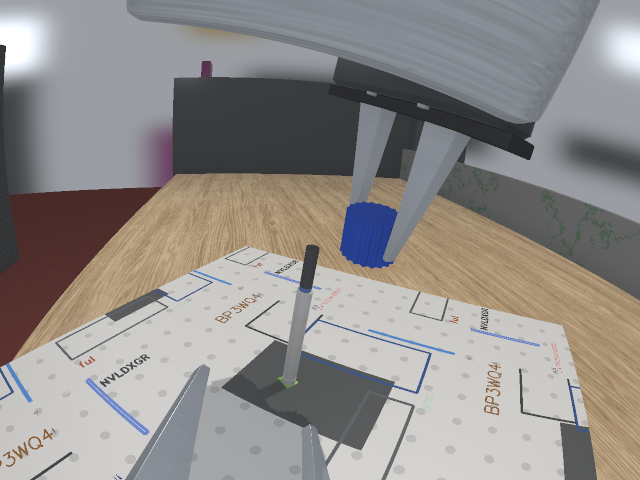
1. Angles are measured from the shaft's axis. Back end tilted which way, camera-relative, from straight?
Toward the camera.
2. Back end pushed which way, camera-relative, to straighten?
Away from the camera.
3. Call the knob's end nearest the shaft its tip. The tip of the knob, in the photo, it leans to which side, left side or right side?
right
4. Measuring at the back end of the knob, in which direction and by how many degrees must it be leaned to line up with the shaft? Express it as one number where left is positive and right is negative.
-3°
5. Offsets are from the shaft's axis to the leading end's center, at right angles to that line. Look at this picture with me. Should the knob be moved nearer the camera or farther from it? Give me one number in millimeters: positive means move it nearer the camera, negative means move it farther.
-14.6 mm
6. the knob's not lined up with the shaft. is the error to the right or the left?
to the right
